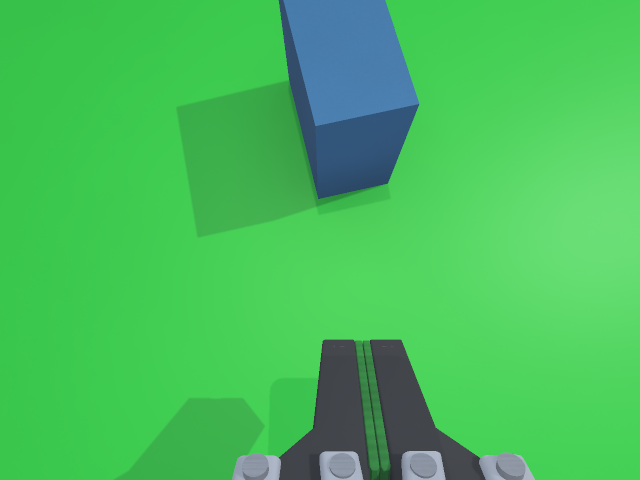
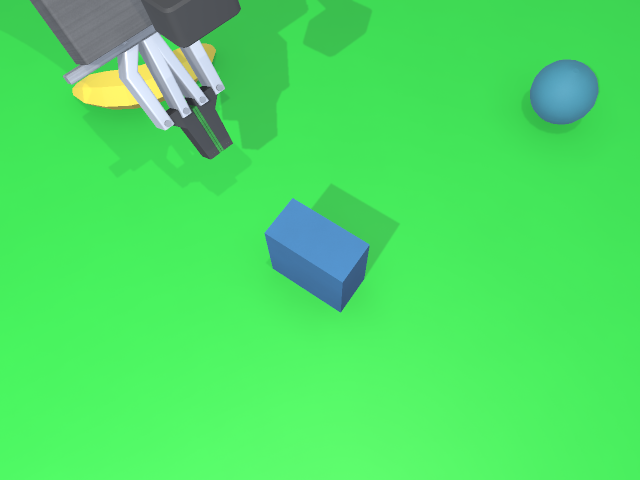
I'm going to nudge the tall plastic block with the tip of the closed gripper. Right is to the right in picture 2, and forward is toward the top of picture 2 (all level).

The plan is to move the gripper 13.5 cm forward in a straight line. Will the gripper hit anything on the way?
No.
